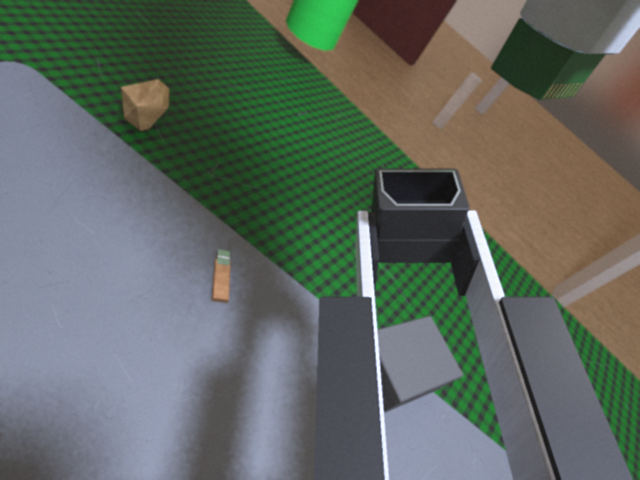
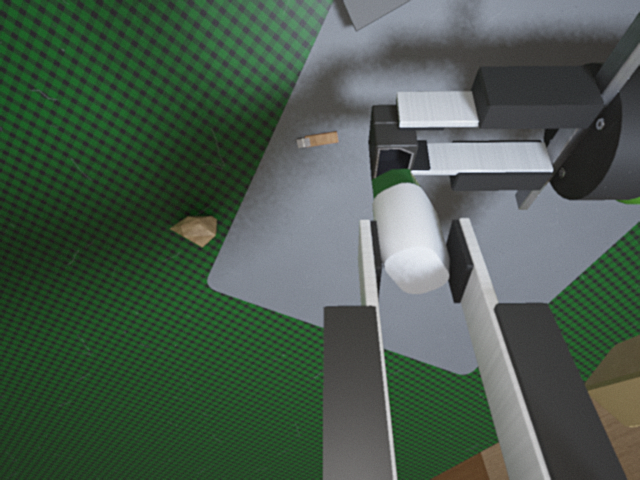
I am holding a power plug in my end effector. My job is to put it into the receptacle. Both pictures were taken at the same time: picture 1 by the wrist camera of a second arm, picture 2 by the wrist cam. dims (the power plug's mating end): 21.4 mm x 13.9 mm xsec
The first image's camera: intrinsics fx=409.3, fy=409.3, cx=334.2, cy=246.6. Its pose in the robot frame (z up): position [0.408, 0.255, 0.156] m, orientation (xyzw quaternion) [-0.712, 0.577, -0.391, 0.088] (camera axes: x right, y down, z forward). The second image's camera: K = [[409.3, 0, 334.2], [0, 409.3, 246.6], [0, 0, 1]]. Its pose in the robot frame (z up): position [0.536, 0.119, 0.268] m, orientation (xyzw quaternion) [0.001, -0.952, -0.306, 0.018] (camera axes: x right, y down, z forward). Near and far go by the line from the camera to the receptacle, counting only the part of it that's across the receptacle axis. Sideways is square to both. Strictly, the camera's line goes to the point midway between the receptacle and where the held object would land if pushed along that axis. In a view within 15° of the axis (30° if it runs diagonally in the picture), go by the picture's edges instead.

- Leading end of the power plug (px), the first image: (535, 83)
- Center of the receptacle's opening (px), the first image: (420, 187)
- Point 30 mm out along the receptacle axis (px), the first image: (439, 93)
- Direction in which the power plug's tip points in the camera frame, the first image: [-0.28, 0.64, 0.72]
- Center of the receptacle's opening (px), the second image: (393, 165)
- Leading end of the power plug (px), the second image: (401, 190)
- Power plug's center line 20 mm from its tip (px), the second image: (408, 228)
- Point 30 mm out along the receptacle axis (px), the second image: (399, 221)
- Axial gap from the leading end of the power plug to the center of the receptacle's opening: 31 mm
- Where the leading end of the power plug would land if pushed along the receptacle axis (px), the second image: (393, 127)
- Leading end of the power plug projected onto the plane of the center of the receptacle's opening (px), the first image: (497, 181)

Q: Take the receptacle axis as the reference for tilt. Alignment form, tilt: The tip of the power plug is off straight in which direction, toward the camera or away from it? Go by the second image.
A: The tip is off straight by 16° away from the camera.

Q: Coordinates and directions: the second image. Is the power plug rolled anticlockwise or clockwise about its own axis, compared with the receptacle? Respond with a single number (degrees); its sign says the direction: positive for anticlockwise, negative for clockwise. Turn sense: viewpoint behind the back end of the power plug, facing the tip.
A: 32

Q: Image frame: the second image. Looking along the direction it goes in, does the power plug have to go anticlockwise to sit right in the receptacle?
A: No

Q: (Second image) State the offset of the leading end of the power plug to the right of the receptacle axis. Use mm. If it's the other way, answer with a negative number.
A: 2

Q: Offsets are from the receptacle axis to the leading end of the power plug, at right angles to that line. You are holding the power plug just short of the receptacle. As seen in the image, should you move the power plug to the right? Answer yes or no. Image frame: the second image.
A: No

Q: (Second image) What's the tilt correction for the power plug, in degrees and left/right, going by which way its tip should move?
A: 3° right

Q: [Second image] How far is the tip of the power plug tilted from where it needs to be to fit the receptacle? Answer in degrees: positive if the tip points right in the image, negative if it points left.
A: -3°

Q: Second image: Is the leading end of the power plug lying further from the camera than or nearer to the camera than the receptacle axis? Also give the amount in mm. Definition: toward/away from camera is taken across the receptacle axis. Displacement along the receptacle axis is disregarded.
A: 24 mm nearer

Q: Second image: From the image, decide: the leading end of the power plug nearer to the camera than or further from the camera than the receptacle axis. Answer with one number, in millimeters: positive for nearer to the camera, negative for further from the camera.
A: 24
